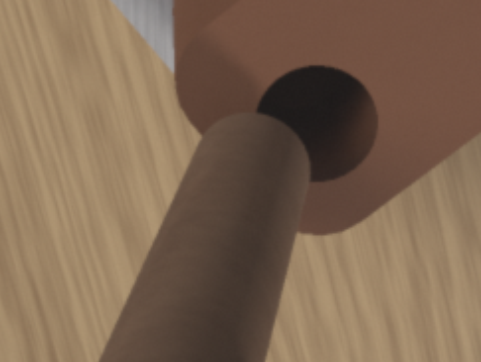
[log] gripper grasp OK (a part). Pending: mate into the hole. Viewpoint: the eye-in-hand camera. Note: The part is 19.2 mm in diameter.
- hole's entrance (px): (316, 124)
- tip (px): (251, 167)
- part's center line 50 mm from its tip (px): (204, 304)
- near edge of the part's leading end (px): (239, 113)
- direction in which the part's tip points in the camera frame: [0.21, -0.22, 0.95]
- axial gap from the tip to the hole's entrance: 6 mm
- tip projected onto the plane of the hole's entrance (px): (249, 155)
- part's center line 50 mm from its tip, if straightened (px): (273, 302)
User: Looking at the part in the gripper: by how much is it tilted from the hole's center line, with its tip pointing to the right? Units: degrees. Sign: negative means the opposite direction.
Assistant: 11
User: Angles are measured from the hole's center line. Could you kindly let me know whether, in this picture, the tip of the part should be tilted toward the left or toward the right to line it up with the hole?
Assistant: The tip should be tilted toward the left.
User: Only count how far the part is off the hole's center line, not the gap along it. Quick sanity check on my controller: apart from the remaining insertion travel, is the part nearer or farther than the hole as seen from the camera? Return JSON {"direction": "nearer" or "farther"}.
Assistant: {"direction": "farther"}
